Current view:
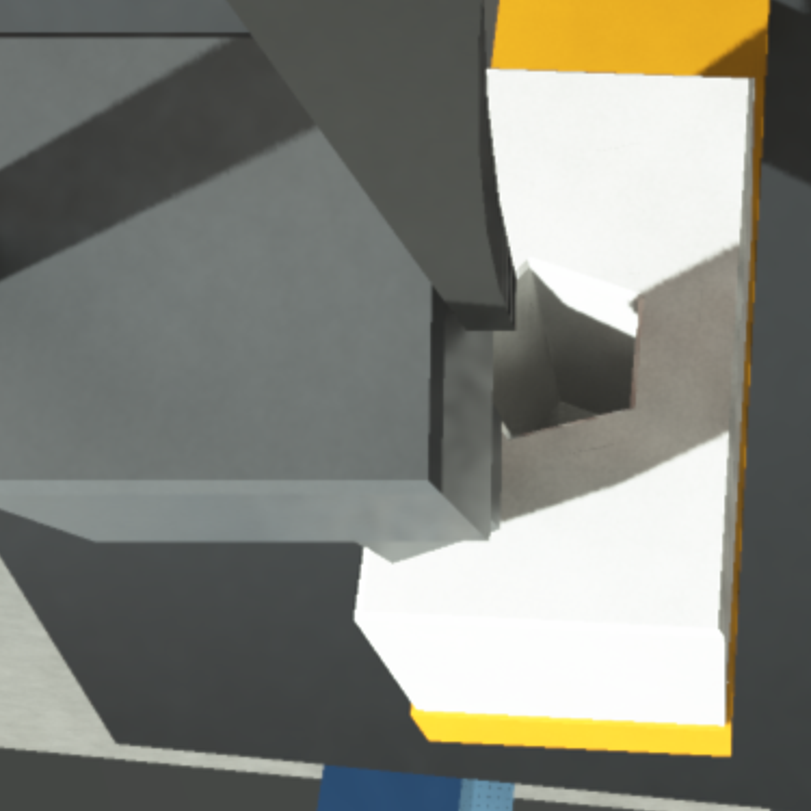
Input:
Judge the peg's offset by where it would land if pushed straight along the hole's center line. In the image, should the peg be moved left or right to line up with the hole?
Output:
Right

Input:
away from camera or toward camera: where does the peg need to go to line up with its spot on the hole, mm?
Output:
away from camera, 20.1 mm

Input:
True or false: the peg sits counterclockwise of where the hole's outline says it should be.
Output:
True.

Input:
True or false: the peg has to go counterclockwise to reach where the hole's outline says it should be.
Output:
False.

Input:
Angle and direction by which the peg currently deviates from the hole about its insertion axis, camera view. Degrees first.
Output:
3° counterclockwise

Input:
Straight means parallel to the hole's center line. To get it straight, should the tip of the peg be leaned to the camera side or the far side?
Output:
Lean it 13° to the camera side.
